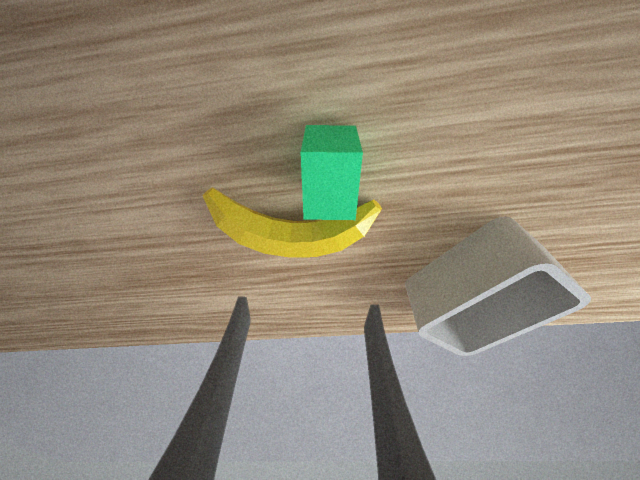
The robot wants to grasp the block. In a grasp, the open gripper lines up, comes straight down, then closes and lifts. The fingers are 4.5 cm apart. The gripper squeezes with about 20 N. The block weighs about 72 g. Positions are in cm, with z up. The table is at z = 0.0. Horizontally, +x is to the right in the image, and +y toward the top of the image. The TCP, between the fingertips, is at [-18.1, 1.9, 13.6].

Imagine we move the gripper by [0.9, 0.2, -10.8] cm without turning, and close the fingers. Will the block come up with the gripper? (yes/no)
yes

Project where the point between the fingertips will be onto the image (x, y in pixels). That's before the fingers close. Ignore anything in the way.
[329, 176]

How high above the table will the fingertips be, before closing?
2.8 cm
